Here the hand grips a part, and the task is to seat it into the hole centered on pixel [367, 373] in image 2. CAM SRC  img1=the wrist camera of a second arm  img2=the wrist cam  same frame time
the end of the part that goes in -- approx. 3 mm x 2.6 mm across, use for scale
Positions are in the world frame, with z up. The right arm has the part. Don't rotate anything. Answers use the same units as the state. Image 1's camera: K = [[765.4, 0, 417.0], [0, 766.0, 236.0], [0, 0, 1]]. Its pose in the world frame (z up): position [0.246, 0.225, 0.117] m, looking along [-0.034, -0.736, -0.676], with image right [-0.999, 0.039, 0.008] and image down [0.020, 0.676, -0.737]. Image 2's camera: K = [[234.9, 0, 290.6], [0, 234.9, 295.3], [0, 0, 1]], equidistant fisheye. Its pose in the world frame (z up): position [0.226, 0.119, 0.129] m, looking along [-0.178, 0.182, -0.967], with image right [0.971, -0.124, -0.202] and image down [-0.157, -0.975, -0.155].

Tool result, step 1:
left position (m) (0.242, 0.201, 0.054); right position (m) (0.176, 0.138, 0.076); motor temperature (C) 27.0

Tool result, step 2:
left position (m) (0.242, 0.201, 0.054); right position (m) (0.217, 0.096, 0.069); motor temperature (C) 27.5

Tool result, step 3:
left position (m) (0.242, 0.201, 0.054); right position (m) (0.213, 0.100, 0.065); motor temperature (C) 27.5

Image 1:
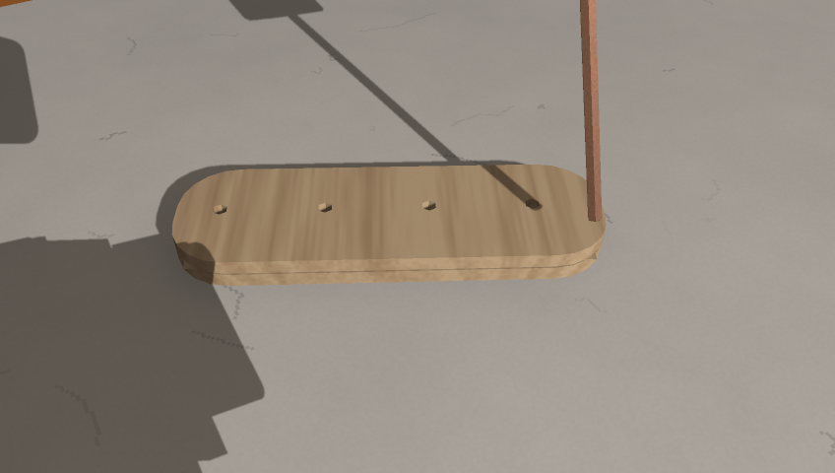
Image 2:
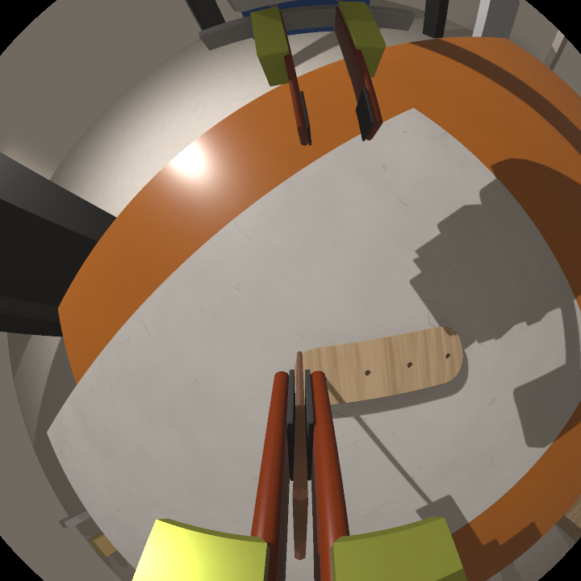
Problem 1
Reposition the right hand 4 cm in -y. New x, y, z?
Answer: (0.213, 0.060, 0.065)
